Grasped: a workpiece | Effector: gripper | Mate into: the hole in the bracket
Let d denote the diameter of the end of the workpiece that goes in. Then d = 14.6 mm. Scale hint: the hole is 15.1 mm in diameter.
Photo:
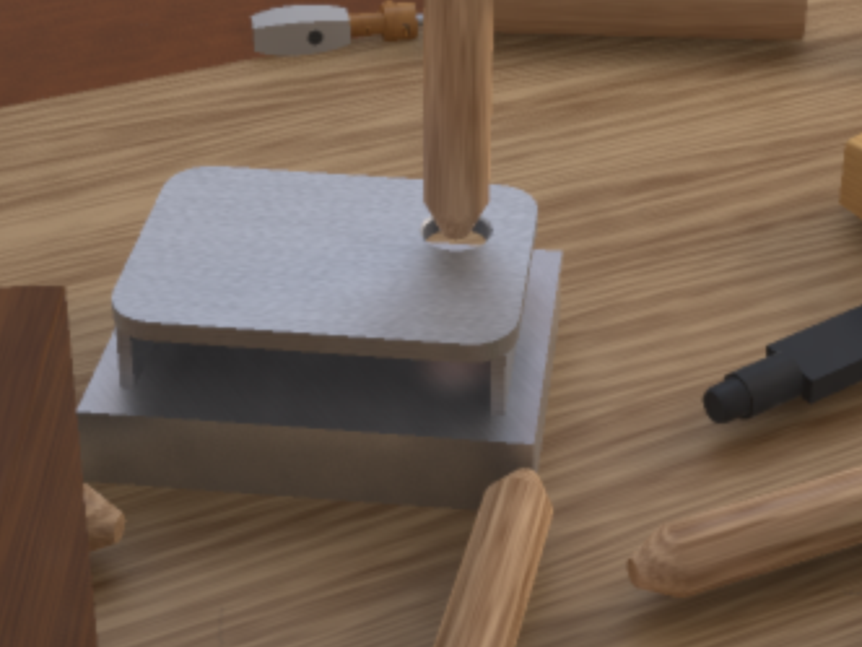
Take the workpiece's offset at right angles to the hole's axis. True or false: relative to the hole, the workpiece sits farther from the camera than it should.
False

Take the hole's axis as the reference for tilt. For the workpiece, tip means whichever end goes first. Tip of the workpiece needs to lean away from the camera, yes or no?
Yes

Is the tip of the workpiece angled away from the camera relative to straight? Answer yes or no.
no
